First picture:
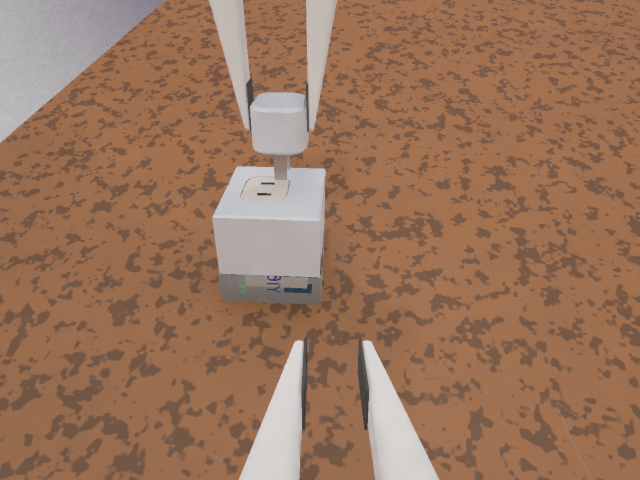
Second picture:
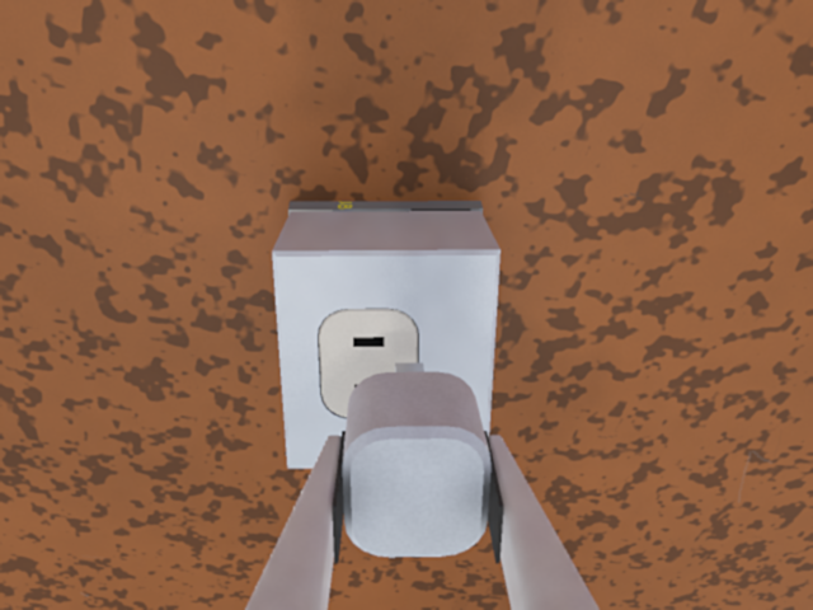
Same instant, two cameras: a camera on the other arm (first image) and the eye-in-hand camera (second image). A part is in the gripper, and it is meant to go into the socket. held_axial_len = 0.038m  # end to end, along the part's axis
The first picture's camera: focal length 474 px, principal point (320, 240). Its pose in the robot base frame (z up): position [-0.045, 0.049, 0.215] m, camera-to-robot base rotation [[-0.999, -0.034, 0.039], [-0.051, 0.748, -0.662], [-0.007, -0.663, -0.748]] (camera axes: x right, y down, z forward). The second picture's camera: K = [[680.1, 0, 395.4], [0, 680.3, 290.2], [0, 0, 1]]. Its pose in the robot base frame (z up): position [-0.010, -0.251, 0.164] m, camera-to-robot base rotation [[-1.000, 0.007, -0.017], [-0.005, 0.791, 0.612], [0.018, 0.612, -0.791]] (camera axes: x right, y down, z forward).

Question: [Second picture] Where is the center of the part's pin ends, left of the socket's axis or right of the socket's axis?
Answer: Right
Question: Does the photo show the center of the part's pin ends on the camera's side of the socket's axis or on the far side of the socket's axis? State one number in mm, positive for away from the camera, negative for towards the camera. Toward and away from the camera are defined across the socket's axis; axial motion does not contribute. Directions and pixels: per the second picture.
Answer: +2
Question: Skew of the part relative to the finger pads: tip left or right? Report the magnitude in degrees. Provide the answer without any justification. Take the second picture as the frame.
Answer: 1° left
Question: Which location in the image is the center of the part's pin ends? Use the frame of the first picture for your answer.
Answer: (282, 174)
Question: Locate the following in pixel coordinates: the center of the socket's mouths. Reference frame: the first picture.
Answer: (265, 188)
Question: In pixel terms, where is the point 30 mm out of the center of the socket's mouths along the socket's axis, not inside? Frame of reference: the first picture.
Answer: (262, 134)
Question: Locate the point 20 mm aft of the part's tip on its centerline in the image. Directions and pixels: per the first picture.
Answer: (281, 137)
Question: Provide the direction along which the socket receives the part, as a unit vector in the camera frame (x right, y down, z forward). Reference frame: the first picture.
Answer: [-0.01, 0.84, 0.54]
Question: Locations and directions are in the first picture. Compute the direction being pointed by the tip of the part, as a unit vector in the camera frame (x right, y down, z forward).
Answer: [-0.01, 0.84, 0.54]
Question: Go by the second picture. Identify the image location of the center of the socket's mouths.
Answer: (368, 365)
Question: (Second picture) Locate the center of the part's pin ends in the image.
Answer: (408, 389)
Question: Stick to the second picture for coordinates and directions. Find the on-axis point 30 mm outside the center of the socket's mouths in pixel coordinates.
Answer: (366, 437)
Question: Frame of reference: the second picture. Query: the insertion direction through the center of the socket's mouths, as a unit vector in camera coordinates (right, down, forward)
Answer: [-0.02, -0.37, 0.93]
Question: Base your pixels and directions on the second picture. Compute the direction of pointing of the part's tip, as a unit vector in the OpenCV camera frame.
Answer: [-0.02, -0.37, 0.93]
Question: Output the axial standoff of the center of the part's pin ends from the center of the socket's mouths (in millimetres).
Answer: 9
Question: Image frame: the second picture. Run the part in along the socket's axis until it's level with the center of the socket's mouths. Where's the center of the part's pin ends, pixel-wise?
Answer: (407, 370)
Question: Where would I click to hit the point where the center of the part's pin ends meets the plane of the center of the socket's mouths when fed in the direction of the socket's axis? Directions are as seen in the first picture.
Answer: (283, 190)
